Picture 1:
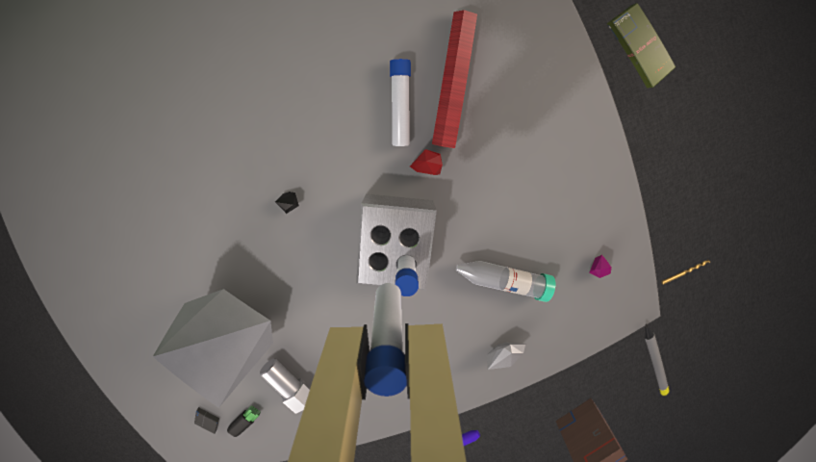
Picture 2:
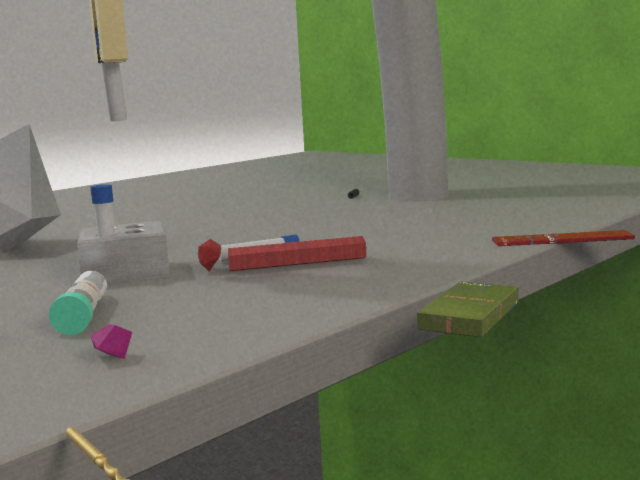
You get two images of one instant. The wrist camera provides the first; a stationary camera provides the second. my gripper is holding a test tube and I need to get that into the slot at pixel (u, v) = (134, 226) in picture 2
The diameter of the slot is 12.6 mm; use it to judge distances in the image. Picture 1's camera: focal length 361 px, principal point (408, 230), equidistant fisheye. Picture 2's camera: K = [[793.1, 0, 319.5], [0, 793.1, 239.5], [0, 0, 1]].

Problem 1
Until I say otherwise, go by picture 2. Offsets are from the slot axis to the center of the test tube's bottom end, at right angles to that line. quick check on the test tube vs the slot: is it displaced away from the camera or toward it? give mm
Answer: toward the camera, 8 mm
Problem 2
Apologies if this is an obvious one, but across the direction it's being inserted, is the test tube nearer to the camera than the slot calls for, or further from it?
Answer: nearer
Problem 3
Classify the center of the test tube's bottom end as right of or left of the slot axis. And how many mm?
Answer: Left, 3 mm
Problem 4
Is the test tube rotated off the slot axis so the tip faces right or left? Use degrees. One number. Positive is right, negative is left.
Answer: +3
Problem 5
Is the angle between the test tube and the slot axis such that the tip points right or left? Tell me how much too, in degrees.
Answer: Right, 3°
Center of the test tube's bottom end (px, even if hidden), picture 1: (388, 292)
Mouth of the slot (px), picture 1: (380, 235)
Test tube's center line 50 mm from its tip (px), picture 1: (386, 367)
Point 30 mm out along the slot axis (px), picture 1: (377, 252)
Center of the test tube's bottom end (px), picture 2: (118, 120)
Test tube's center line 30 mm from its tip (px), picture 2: (111, 73)
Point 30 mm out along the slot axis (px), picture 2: (129, 182)
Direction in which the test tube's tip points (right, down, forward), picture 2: [0.09, 0.96, 0.25]
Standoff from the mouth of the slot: 72 mm
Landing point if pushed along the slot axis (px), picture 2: (130, 228)
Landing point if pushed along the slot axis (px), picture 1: (393, 240)
